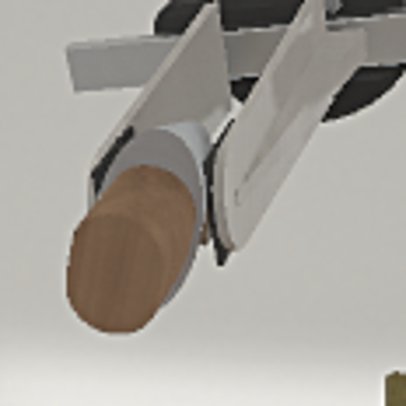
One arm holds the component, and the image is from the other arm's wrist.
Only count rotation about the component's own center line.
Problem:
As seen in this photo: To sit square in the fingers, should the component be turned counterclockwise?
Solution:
yes

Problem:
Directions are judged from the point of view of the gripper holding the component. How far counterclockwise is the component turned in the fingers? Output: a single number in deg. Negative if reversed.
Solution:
+21

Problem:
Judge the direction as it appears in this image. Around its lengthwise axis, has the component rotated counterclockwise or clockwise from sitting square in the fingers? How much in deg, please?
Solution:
21 degrees clockwise

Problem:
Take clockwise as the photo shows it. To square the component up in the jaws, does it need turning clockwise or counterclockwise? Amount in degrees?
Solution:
21 degrees counterclockwise
